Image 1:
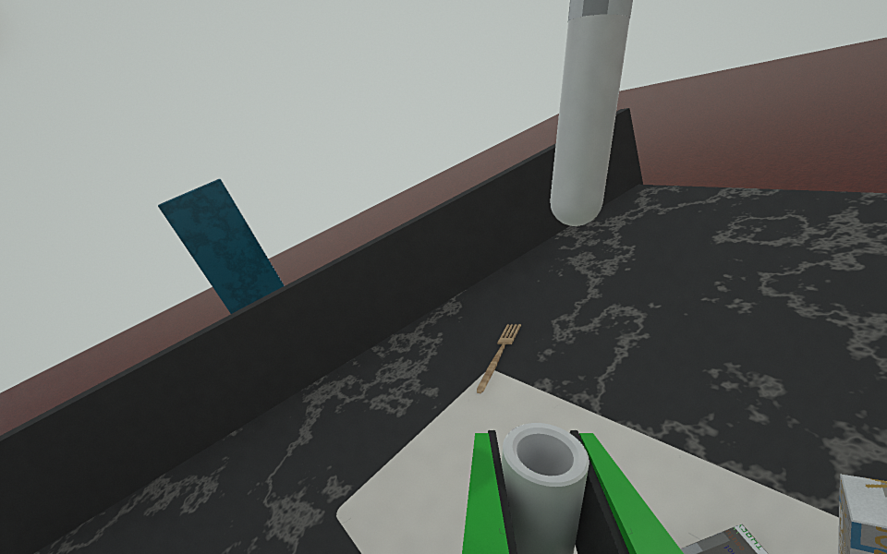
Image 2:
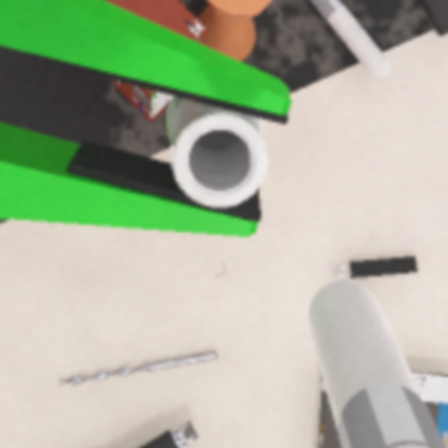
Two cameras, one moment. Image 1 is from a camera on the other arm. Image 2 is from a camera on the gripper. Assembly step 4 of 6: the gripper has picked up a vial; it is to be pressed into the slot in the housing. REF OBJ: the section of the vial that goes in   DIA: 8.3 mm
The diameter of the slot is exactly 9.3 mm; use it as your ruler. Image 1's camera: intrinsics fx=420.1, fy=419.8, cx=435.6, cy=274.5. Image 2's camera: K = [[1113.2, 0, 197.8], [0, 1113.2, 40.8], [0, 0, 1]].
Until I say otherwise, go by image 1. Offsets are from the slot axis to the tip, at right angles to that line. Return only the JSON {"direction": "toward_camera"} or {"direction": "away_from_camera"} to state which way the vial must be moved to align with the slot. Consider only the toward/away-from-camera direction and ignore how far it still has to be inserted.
{"direction": "toward_camera"}
